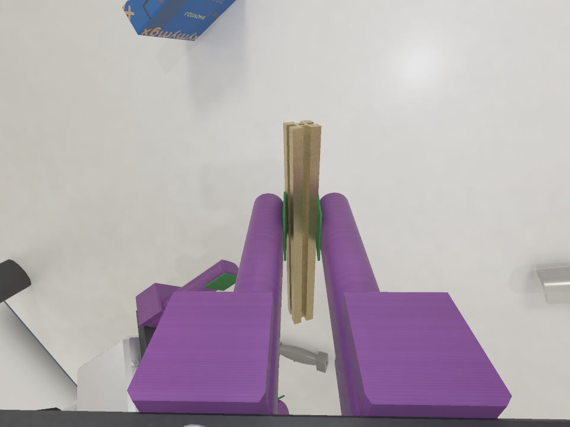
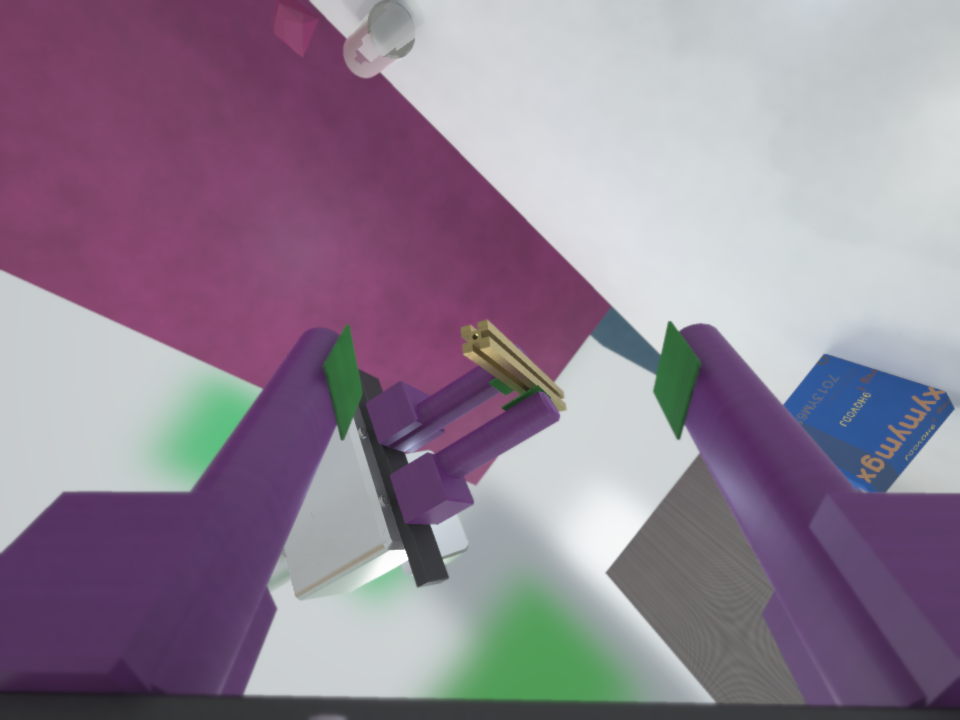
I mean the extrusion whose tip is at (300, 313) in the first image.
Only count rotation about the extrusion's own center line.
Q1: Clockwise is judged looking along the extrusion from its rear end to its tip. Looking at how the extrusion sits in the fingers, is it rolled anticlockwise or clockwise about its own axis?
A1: anticlockwise
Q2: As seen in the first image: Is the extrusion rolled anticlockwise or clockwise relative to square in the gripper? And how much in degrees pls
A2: anticlockwise, 20°
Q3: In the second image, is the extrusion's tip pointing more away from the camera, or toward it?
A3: toward
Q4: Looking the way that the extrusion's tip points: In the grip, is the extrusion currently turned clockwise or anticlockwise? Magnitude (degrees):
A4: anticlockwise, 20°
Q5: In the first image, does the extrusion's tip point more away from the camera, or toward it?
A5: away
